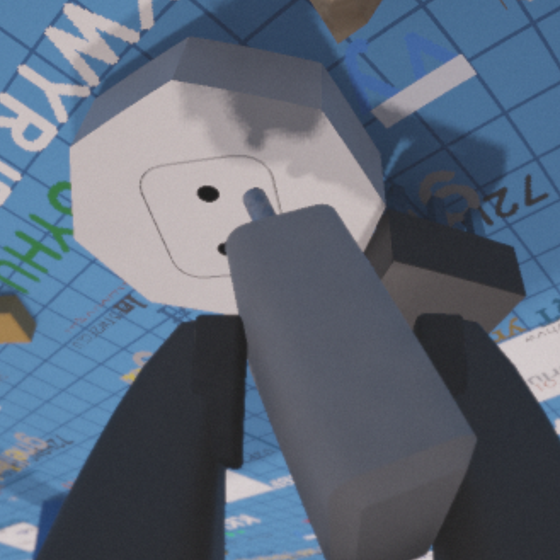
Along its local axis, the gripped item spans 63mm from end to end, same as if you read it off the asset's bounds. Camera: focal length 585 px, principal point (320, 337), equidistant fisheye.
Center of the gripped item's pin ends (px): (258, 235)
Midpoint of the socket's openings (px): (218, 222)
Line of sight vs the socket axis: 45.1 degrees
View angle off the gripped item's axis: 42.5 degrees
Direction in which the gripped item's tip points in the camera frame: [-0.36, -0.73, 0.59]
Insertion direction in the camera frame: [0.01, -0.82, 0.57]
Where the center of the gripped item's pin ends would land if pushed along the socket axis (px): (266, 161)
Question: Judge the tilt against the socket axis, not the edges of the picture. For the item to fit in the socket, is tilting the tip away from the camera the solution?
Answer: No
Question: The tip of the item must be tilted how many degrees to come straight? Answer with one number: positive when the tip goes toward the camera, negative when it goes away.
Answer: +8.8°
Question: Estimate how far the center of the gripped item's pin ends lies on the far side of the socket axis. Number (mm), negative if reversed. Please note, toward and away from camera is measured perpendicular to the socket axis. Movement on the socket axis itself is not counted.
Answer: -21.0
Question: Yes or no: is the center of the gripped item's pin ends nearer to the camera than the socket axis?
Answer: Yes
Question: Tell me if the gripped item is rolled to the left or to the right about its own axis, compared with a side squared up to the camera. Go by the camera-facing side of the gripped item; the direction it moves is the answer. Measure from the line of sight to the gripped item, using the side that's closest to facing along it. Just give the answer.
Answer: Right
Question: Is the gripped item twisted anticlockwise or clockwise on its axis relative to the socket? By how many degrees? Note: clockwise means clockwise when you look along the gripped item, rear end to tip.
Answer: Clockwise, 6.3 degrees
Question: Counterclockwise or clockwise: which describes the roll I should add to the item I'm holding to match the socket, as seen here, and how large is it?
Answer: Counterclockwise, 6.3°.
